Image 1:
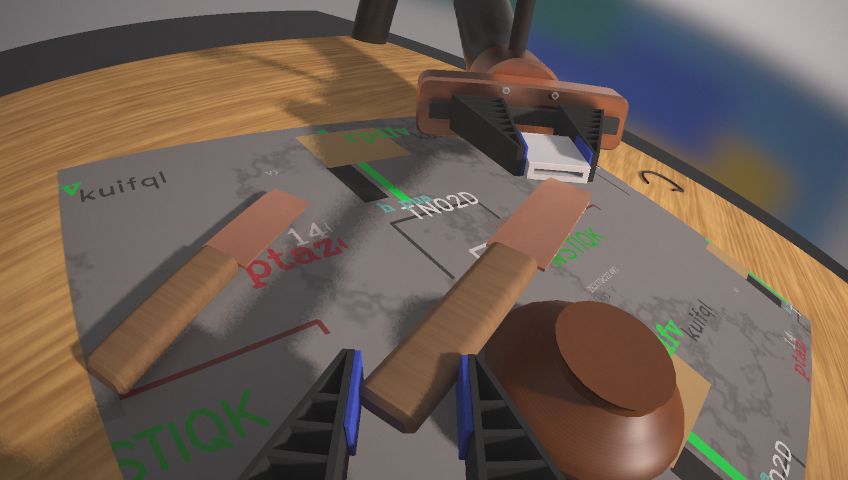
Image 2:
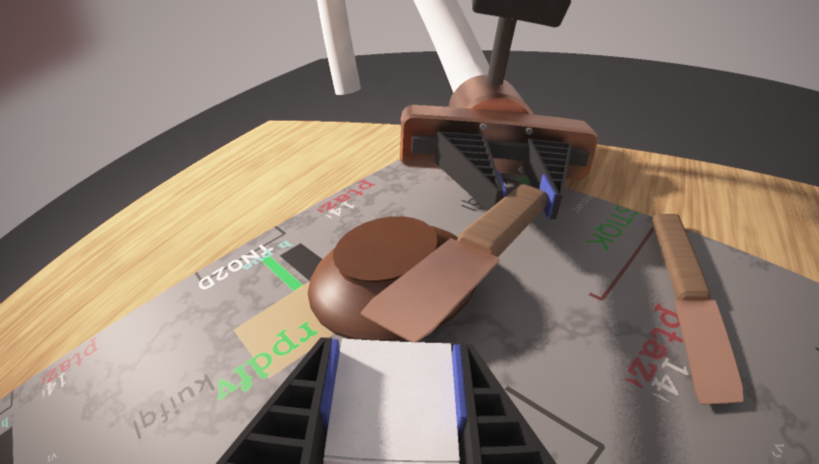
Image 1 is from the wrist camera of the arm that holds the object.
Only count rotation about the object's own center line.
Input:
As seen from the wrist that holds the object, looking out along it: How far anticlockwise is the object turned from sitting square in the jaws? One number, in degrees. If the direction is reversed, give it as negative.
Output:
+2
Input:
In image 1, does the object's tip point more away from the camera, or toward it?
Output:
away
